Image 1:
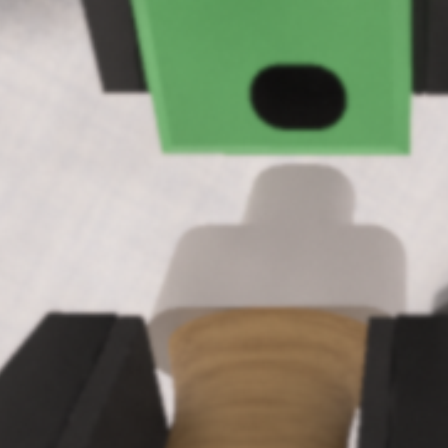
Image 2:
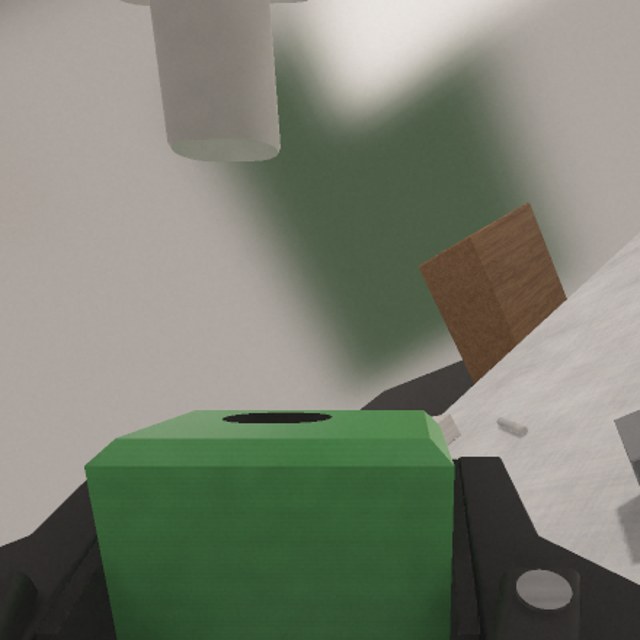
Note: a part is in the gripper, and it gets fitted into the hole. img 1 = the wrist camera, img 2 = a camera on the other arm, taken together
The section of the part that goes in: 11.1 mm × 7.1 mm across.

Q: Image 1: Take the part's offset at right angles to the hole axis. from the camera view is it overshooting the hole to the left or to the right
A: to the right

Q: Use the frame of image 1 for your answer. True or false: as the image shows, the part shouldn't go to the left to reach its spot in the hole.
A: False

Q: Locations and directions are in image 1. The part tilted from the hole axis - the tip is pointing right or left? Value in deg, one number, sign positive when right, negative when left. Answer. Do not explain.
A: -1
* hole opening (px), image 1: [298, 98]
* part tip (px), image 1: [303, 193]
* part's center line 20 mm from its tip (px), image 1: [285, 296]
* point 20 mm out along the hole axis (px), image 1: [279, 164]
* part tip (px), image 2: [225, 150]
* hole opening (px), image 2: [277, 417]
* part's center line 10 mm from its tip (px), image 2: [213, 30]
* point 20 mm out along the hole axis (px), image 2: [263, 225]
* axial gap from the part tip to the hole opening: 0.0268 m
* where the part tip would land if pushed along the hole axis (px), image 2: [249, 417]
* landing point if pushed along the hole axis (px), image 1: [324, 99]
